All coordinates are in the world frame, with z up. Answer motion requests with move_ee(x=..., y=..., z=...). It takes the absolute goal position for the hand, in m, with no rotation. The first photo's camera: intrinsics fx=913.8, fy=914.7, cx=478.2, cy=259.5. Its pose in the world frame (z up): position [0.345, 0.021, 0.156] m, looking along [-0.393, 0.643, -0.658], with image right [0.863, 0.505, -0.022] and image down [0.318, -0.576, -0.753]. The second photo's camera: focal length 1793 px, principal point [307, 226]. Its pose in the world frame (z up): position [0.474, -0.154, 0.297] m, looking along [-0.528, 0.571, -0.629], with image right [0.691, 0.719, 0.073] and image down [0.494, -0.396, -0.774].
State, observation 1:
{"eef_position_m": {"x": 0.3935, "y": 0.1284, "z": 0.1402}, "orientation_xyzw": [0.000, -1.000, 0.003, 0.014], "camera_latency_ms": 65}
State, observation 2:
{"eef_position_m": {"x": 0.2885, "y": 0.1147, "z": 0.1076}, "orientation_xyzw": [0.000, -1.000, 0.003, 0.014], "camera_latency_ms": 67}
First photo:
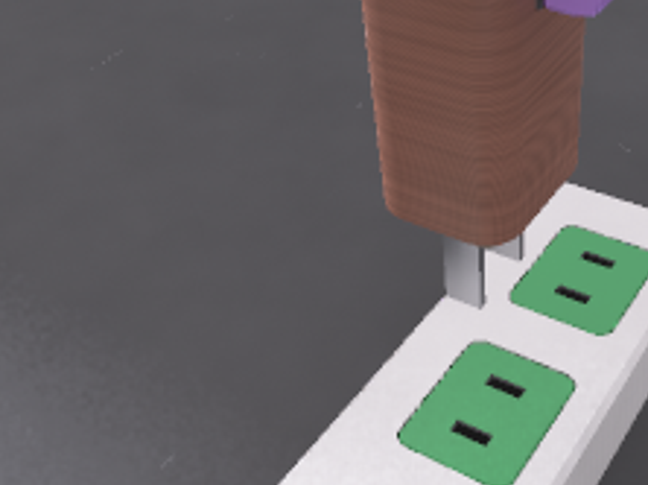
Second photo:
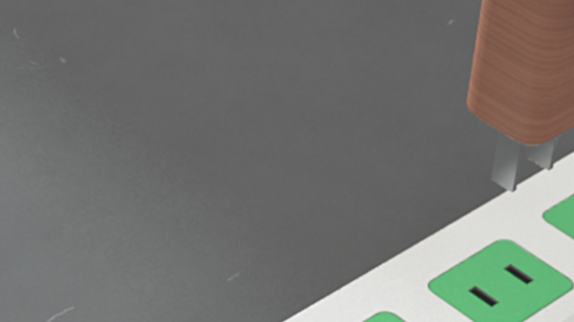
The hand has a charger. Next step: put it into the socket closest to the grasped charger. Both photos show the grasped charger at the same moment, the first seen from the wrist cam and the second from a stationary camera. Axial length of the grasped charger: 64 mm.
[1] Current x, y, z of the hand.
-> {"x": 0.2885, "y": 0.1147, "z": 0.1076}
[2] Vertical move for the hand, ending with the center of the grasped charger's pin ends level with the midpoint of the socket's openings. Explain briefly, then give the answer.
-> Now at {"x": 0.2885, "y": 0.1147, "z": 0.1076}
Move by {"x": 0.0000, "y": 0.0000, "z": -0.0329}
x: 0.2885 + 0.0000 = 0.2885
y: 0.1147 + 0.0000 = 0.1147
z: 0.1076 - 0.0329 = 0.0747
Final answer: move_ee(x=0.2885, y=0.1147, z=0.0747)
